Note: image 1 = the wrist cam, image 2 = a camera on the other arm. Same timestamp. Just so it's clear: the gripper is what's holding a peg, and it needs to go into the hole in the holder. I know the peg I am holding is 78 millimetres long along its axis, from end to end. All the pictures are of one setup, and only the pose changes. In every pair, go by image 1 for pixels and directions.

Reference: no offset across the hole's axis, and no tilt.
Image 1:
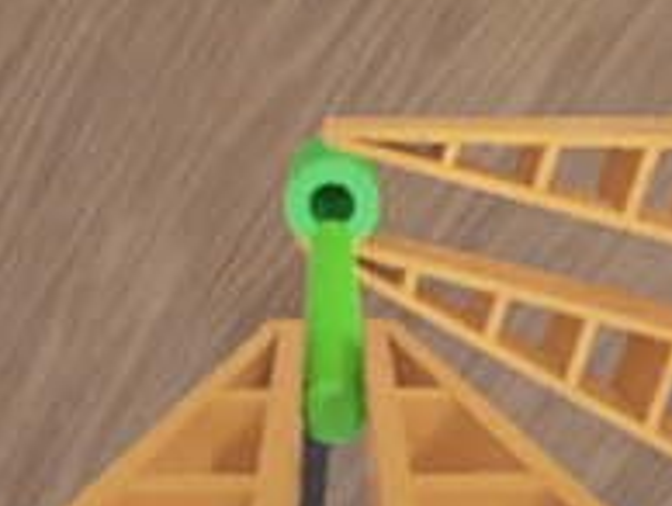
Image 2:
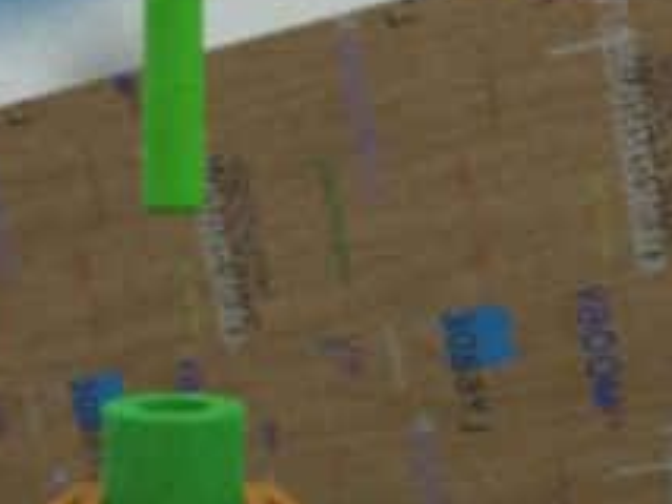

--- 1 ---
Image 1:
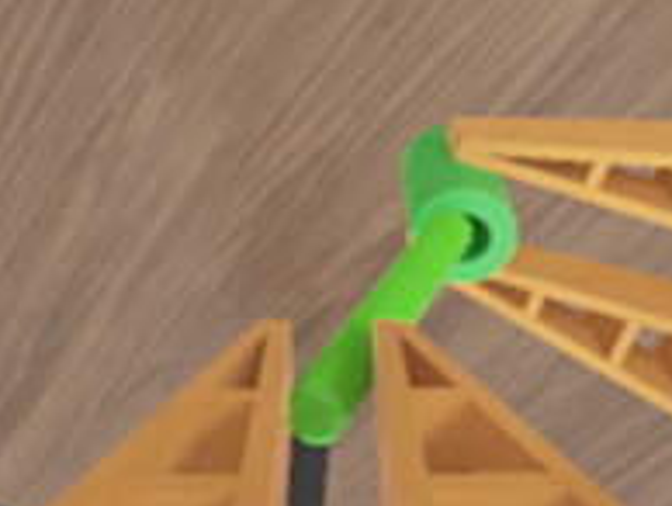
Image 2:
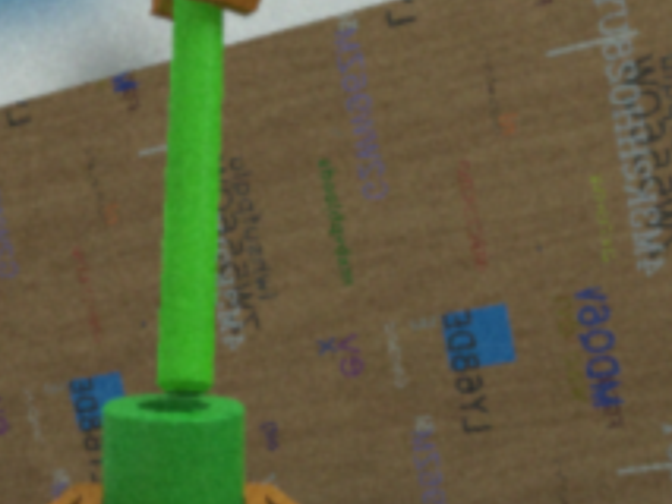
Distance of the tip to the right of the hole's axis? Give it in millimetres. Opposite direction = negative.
-2.0
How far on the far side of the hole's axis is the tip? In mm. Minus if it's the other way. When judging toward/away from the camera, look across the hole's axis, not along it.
-3.2
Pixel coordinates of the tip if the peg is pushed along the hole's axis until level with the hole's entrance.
(450, 226)
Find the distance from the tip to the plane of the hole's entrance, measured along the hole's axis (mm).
1.2

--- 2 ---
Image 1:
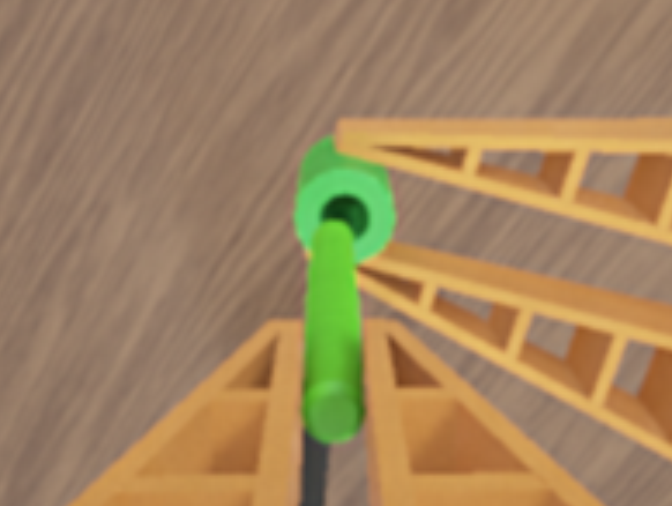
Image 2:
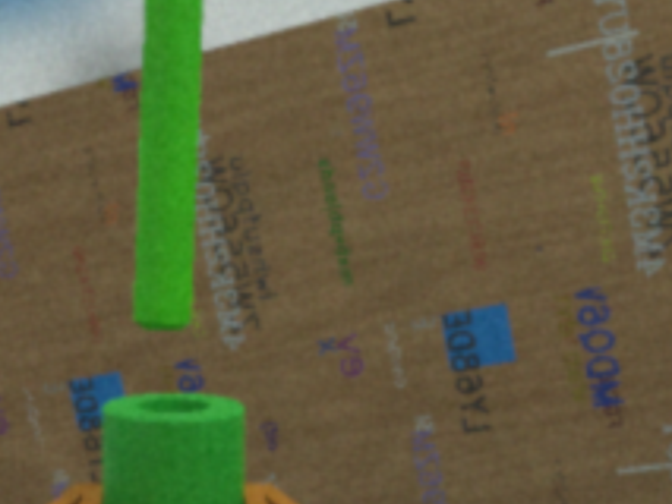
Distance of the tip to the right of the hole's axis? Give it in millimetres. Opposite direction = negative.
-2.6
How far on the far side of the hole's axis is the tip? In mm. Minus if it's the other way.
+0.9
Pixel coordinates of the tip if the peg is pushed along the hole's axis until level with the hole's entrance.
(332, 223)
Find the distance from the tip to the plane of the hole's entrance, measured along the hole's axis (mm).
10.8

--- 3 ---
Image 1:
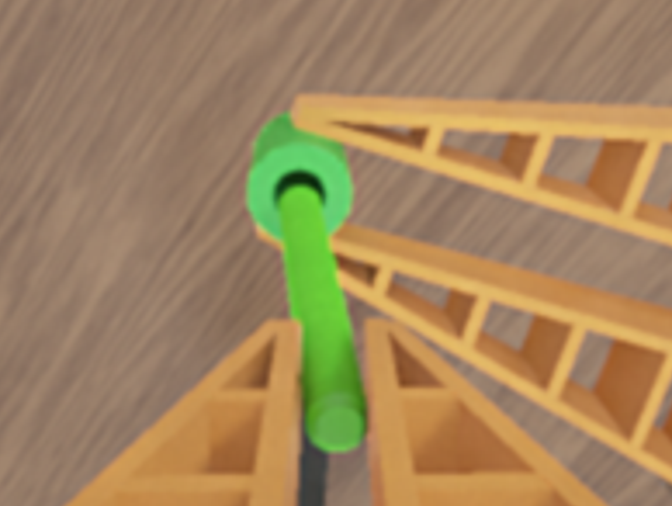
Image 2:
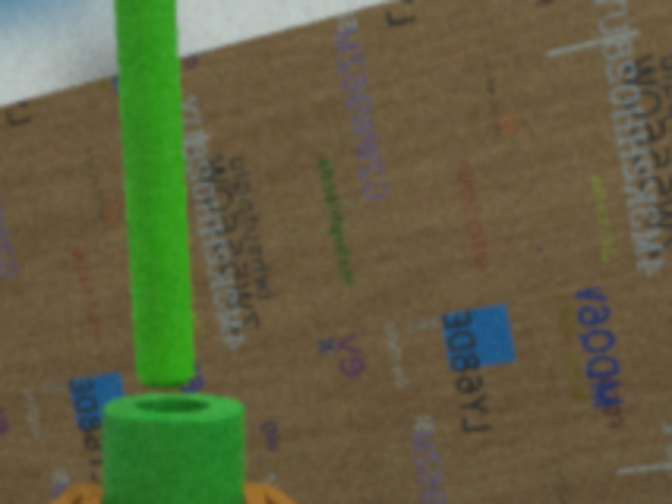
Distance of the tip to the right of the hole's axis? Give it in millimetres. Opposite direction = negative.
0.0
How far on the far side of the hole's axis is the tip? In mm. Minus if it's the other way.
+1.1
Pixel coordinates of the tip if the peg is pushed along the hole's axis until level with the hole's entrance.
(299, 200)
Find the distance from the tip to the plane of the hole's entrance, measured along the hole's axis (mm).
3.2
